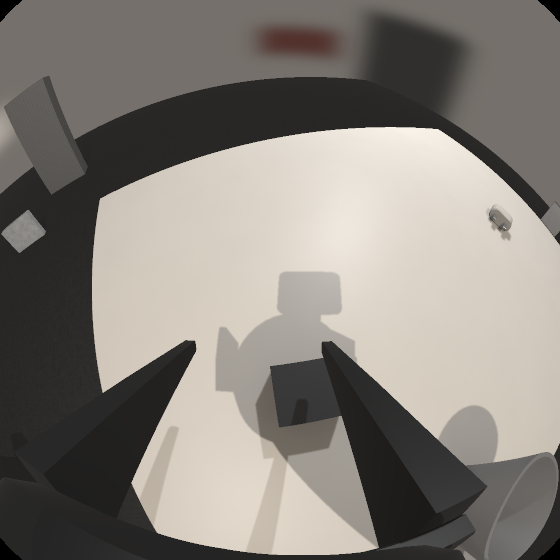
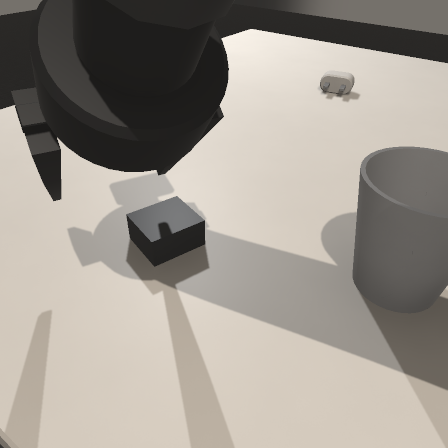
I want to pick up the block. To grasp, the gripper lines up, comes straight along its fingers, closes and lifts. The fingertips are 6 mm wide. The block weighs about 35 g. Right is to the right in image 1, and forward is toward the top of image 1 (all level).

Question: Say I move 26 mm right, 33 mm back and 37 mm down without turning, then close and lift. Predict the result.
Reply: It's held firmly, and lifts cleanly.

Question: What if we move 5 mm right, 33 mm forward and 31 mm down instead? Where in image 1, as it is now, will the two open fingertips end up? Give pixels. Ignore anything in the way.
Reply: (222, 312) and (318, 312)

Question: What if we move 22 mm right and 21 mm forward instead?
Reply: (236, 312) and (355, 310)
